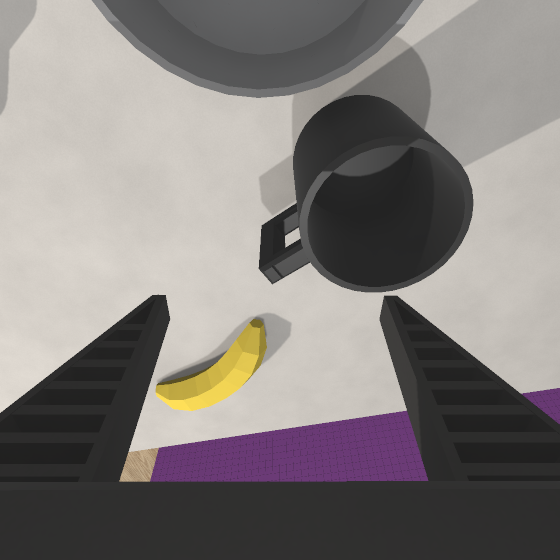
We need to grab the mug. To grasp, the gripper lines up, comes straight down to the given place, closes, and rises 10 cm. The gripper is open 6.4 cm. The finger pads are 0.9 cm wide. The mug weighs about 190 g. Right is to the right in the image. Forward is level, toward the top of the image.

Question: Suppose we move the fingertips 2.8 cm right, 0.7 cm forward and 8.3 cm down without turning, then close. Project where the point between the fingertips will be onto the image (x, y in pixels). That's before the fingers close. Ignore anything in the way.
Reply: (336, 182)

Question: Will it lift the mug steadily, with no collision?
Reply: Yes.
